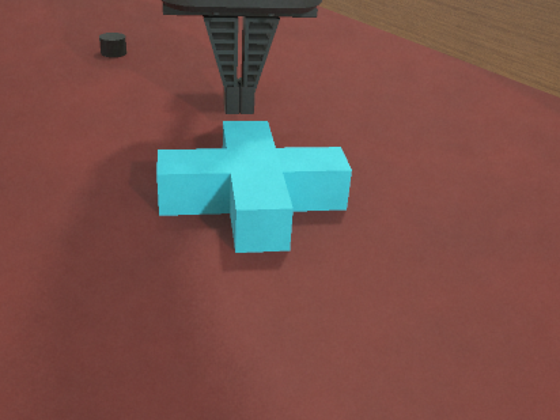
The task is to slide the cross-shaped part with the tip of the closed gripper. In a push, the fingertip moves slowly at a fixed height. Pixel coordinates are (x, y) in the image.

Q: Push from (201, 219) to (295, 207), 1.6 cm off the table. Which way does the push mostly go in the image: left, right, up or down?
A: right

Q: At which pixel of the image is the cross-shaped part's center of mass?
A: (253, 180)

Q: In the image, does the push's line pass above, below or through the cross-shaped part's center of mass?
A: Below it

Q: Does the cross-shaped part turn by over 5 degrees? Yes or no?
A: Yes
